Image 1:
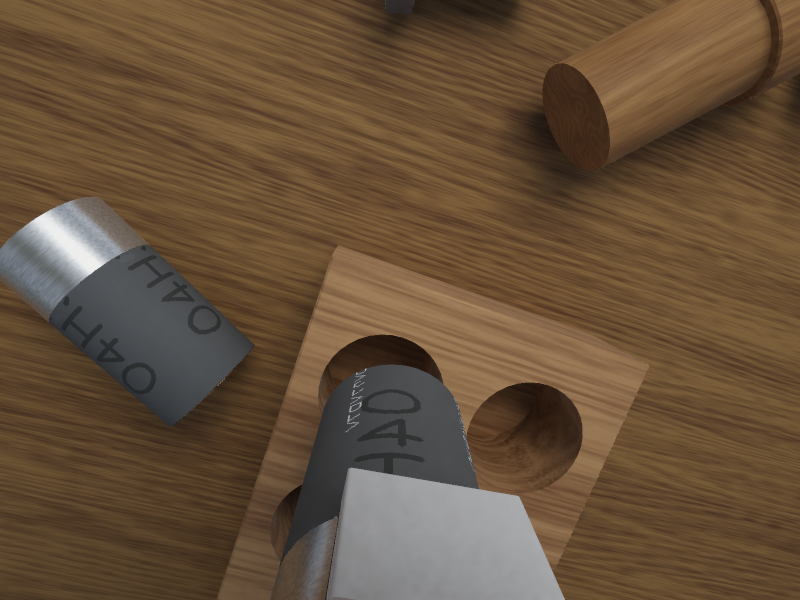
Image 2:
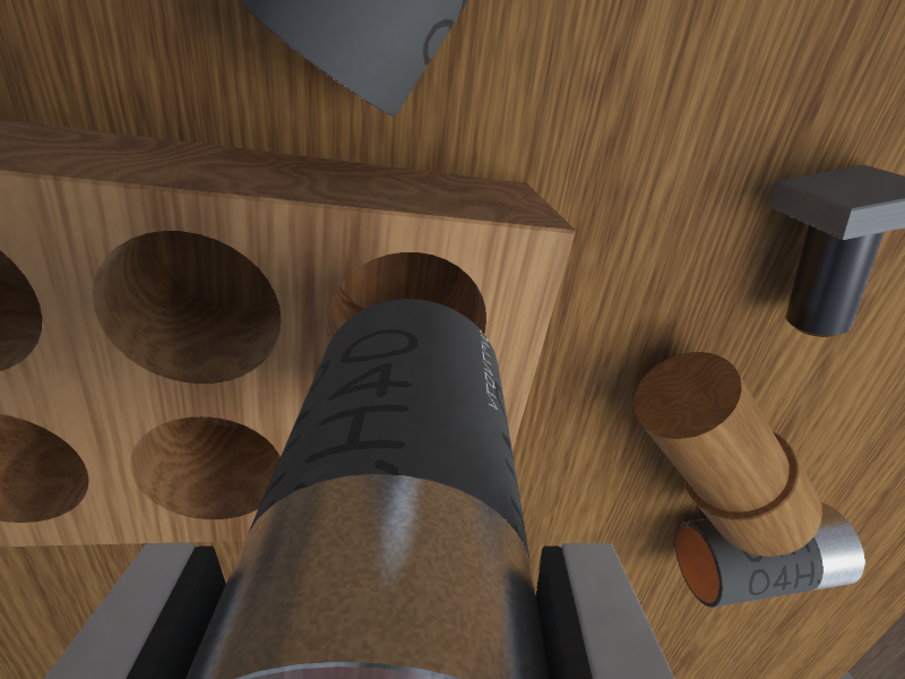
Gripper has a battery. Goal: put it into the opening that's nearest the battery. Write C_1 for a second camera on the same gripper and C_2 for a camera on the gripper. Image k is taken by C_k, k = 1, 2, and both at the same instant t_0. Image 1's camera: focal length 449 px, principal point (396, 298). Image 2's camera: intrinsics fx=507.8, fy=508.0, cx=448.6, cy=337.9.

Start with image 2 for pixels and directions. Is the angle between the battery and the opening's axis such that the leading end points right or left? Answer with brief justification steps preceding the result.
Leading end at (411, 378)
50 mm back along its center line: (379, 646)
If it were straight, that would be at (449, 656)
The difference has a component of 67.5 px left
At about 9.75 px/mm, that's 67.5 / 9.75 = 6.9 mm
Its rear end leans asin(6.9 / 50) = 8° that way, so its leading end points right
=> Right

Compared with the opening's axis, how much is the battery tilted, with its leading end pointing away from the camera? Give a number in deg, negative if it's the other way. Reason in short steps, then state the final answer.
If it were straight, the battery would be seen about 36° from end-on
It's seen about 33° from end-on
Its rear end leans 36 - 33 = 3° closer to the camera, so its leading end points farther from the camera
=> 3

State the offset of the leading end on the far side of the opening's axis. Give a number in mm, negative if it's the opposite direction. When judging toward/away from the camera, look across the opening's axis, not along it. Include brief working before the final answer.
Image 2: leading end at (411, 378), opening at (408, 326)
Image 1: leading end at (391, 427), opening at (381, 395)
Let g be the gap along the axis, d the offset away from image 2's camera, and s the offset to the right in image 2
s ≈ -0.9 mm
In image 2 it looks 9.6 mm out along the axis: 0.51 g + 0.86 d + 0.01 s = 9.6
In image 1 it looks 1.4 mm across the axis (right is positive): 0.97 d + 0.22 s = 1.4
Solving: g = 16.1 mm, d = 1.6 mm
=> 1.6

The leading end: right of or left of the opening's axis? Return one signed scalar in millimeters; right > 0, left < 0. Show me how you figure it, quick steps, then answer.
Leading end at (411, 378), opening at (408, 326)
Gap along the axis ≈ 16.2 mm
Pushed straight in, it lands at (405, 334)
Its miss has a component of 4.3 px left
Scale that way ≈ 4.68 px/mm
Offset = 4.3 / 4.68 = 0.9 mm
=> -0.9
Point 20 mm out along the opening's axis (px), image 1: (386, 430)
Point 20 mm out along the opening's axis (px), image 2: (417, 382)
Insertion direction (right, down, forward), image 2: [-0.14, -0.52, 0.84]
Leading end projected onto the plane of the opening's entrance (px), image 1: (387, 399)

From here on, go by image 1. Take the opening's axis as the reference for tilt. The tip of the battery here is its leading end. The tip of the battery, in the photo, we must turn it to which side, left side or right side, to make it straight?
left
